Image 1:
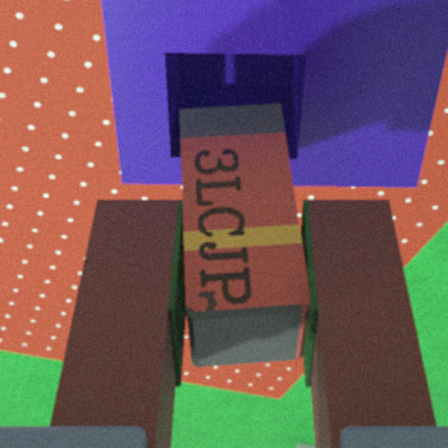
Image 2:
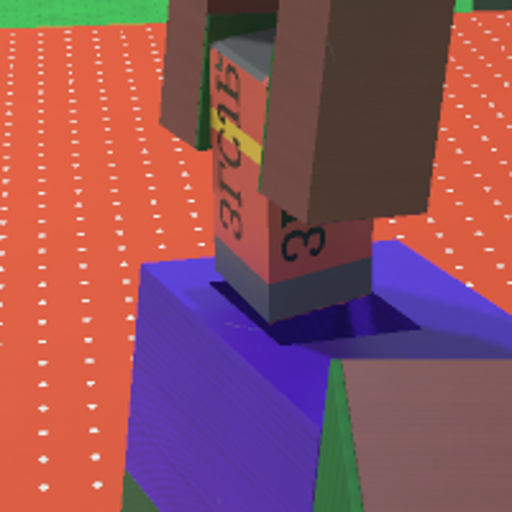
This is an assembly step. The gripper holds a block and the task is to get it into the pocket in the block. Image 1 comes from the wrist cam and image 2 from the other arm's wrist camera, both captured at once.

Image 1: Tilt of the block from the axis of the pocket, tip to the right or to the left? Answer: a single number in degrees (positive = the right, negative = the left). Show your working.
Tip at (230, 135)
30 mm back along its center line: (242, 273)
If it were straight, that would be at (227, 256)
The difference has a component of 15.4 px to the right
At about 6.09 px/mm, that's 15.4 / 6.09 = 2.5 mm
Its tail end leans asin(2.5 / 30) = 5° that way, so its tip points to the left
Answer: -5
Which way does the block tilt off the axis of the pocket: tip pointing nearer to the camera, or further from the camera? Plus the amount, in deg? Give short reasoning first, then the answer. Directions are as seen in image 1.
If it were straight, the block would be seen about 41° from end-on
It's seen about 50° from end-on
Its tail end leans 50 - 41 = 9° further from the camera, so its tip points nearer to the camera
Answer: Nearer, 9 degrees
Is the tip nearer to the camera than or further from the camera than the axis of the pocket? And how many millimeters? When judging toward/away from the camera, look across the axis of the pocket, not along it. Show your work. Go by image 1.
Image 1: tip at (230, 135), pocket at (234, 108)
Image 2: tip at (292, 286), pocket at (313, 305)
Let g be the gap along the axis, d the offset away from image 1's camera, and s the offset to the right in image 1
s ≈ -0.8 mm
In image 1 it looks 5.1 mm out along the axis: 0.63 g + 0.78 d = 5.1
In image 2 it looks 2.6 mm out along the axis: 0.92 g - 0.2 d - 0.33 s = 2.6
Solving: g = 3.4 mm, d = 3.8 mm
Answer: Further, 3.8 mm
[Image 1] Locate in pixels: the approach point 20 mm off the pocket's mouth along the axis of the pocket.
(233, 181)
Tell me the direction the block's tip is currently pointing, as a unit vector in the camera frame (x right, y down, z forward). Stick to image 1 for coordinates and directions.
[-0.08, -0.74, 0.67]
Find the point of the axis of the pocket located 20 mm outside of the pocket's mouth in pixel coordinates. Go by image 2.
(326, 189)
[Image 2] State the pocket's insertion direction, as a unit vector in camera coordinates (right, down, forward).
[-0.07, 0.95, 0.30]
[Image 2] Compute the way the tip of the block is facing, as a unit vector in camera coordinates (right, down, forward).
[0.05, 0.90, 0.43]
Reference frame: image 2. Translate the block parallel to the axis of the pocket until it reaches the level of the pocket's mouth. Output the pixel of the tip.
(289, 305)
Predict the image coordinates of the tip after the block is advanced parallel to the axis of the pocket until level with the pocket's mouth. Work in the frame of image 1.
(230, 124)
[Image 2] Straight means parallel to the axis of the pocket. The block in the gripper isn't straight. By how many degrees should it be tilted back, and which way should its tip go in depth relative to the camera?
9°, tip toward the camera
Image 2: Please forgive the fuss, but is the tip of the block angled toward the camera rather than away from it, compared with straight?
No
